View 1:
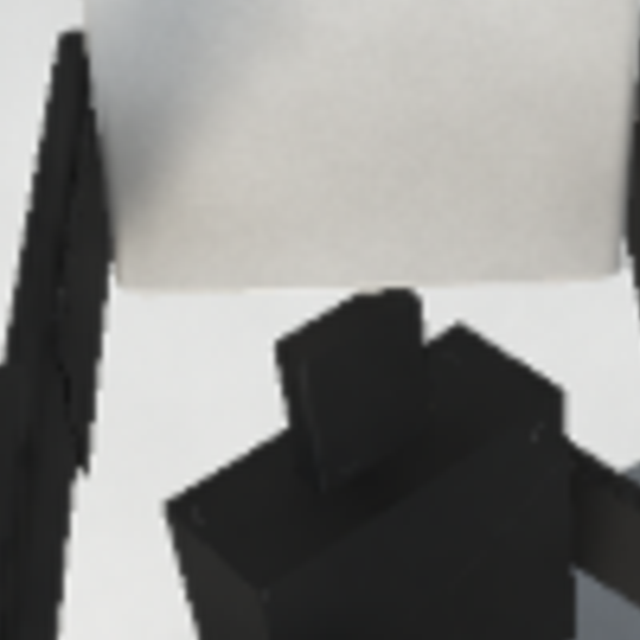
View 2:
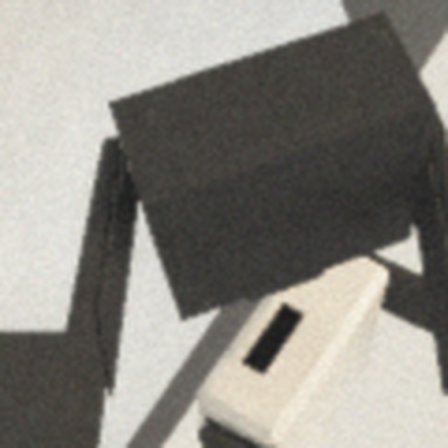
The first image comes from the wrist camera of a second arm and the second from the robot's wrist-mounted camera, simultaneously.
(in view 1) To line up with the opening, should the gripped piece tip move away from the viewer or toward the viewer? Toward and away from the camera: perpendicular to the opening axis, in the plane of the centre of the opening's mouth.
Toward
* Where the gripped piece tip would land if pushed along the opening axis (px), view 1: (344, 212)
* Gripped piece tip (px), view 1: (347, 317)
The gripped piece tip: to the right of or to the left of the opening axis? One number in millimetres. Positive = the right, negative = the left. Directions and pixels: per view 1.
-5.9
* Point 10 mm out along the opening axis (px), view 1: (409, 310)
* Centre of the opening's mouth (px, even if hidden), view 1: (409, 223)
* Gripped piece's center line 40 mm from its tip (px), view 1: (390, 598)
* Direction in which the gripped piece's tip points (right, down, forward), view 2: [0.07, 0.44, 0.90]
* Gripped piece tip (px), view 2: (282, 278)
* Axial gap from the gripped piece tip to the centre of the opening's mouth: 12.3 mm
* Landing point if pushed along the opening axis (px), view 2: (281, 309)
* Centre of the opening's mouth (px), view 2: (273, 338)
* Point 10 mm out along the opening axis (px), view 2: (274, 314)
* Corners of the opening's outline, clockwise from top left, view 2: (283, 301), (306, 314), (263, 376), (239, 362)
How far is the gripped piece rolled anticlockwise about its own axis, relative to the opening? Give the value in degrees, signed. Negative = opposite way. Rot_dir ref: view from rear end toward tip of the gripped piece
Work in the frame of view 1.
-37
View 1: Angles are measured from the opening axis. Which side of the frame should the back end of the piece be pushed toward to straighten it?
Left
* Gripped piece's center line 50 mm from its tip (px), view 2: (272, 128)
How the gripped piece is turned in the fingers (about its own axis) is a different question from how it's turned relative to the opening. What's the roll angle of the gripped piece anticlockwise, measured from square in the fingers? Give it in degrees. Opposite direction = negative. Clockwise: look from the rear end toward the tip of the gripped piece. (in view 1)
20
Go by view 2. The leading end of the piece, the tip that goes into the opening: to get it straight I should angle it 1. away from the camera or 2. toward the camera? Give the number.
2
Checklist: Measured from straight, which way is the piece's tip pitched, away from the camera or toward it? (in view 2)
The tip is pitched 5° away from the camera.
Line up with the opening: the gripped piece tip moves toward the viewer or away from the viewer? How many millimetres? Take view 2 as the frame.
Toward, 6.0 mm
